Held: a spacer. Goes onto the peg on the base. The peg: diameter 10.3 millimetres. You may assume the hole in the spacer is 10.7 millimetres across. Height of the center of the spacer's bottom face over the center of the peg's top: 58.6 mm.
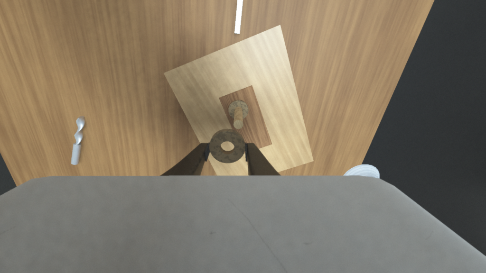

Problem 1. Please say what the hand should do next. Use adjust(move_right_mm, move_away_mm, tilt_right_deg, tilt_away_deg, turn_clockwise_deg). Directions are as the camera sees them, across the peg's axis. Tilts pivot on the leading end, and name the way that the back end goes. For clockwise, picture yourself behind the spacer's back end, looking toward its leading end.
adjust(8.4, 4.9, 1, 1, 0)
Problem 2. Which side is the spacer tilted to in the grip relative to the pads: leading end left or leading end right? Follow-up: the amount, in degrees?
Hard to tell from this view: probably between 4° left and 30° right. A closer look or another angle would help.
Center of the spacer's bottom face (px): (227, 144)
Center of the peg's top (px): (238, 124)
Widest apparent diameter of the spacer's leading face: 35 px
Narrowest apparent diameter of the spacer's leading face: 31 px
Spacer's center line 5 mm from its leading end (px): (227, 147)
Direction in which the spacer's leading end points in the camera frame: [-0.01, -0.40, 0.92]
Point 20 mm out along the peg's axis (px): (238, 131)
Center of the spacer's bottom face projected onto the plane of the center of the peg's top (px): (230, 119)
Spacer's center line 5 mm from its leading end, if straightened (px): (227, 147)
